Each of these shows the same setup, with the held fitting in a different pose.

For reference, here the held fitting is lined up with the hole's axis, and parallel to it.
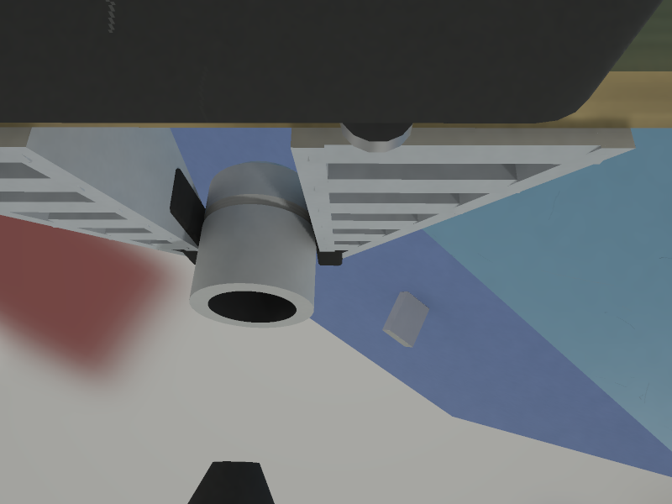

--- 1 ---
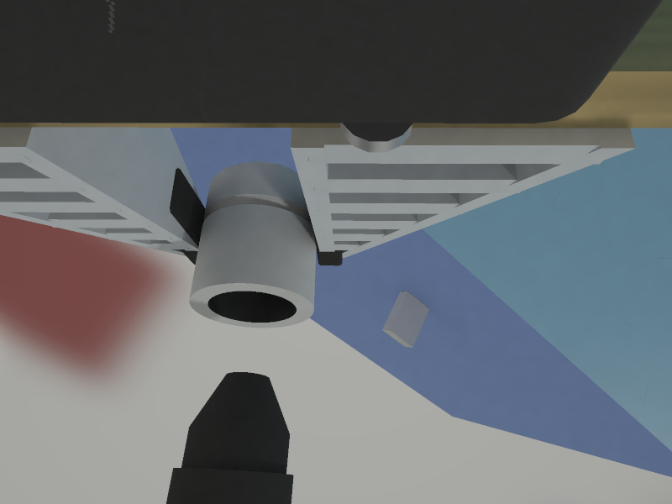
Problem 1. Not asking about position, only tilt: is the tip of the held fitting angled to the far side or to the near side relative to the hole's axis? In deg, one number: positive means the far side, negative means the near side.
0
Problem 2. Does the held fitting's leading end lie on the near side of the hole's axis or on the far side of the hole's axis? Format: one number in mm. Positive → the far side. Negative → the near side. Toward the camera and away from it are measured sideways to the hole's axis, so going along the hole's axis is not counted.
-1
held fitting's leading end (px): [247, 377]
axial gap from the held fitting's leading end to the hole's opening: 11 mm

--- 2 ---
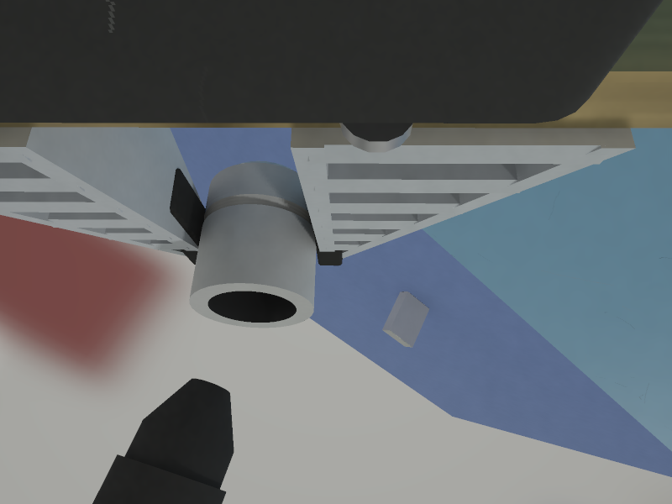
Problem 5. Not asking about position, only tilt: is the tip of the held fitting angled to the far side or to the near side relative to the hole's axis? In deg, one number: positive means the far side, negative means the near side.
0
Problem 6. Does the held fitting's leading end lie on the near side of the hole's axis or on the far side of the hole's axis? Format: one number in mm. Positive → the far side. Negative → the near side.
4
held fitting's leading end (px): [210, 386]
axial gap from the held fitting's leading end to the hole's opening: 12 mm

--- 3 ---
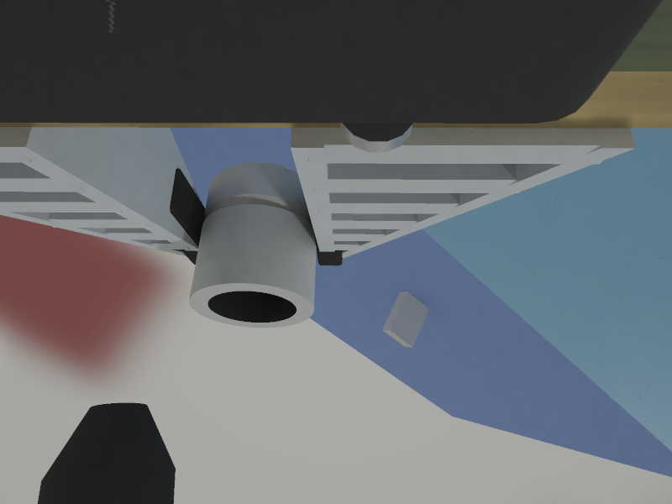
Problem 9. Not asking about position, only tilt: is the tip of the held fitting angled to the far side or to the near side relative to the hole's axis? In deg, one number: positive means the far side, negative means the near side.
-1
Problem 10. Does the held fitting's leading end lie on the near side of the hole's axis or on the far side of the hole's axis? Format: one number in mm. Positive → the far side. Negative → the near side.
-6
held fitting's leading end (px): [119, 406]
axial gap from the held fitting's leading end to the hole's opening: 17 mm

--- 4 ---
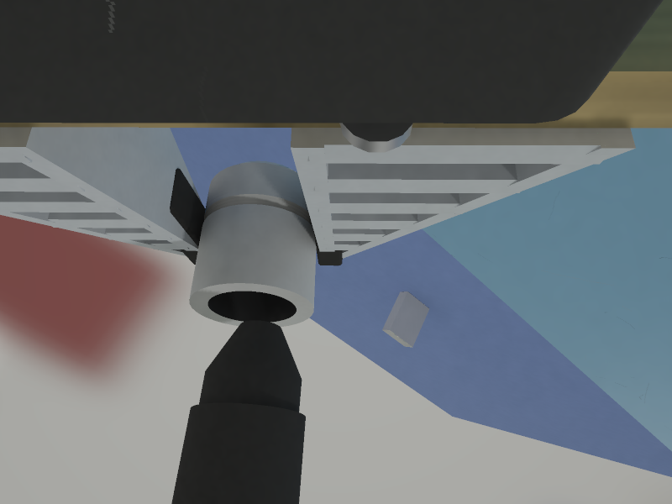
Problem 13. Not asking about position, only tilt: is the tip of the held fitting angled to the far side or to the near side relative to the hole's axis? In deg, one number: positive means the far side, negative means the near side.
0
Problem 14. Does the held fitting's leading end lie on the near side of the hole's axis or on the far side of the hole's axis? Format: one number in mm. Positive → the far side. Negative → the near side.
-3
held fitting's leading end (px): [260, 327]
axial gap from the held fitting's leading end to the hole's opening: 4 mm

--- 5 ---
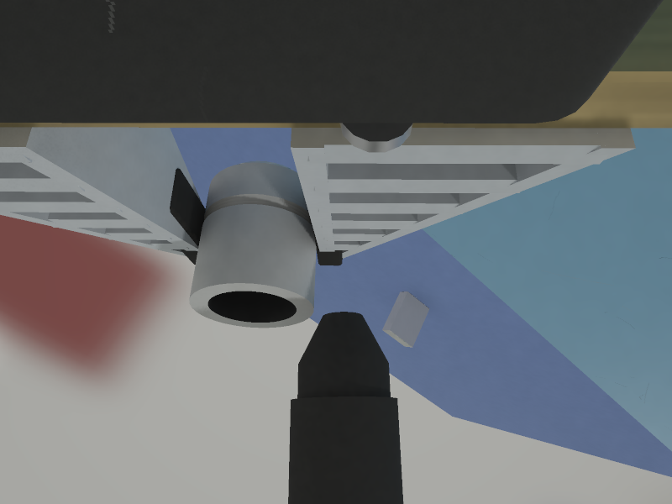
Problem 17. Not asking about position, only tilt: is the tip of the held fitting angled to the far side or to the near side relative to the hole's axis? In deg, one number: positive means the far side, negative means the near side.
-7
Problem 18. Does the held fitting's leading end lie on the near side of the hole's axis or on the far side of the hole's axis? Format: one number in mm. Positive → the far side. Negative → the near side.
-2
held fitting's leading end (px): [342, 316]
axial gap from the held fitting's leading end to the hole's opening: 1 mm

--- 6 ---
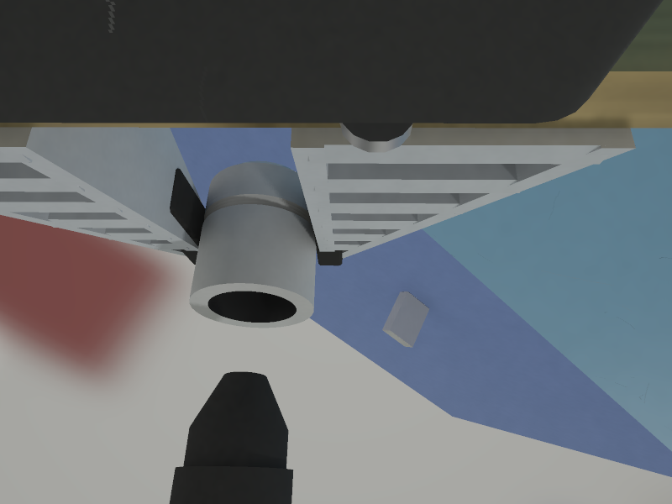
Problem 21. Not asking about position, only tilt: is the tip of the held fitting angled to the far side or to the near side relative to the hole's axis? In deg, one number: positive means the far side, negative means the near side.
0
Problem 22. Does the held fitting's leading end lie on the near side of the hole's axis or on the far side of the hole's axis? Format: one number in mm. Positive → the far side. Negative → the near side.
0
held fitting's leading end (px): [245, 376]
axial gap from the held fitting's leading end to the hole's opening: 11 mm

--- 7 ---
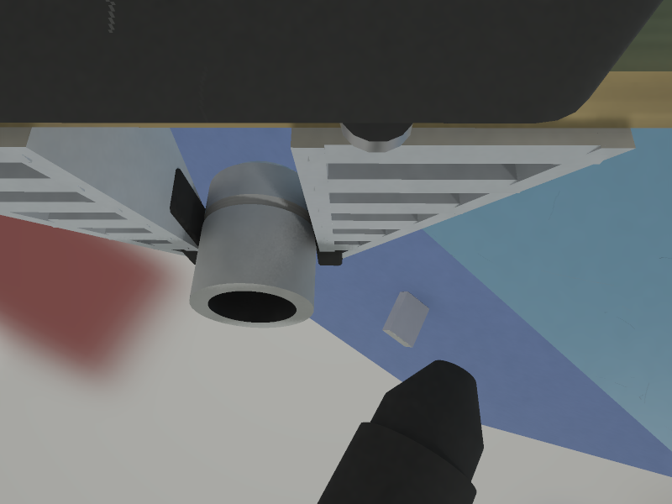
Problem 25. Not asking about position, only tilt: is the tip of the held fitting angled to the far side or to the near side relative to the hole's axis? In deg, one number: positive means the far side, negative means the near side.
5
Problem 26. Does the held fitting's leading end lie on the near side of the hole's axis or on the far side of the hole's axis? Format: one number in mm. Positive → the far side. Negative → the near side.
-5
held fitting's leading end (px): [453, 373]
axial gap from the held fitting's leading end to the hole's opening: 12 mm
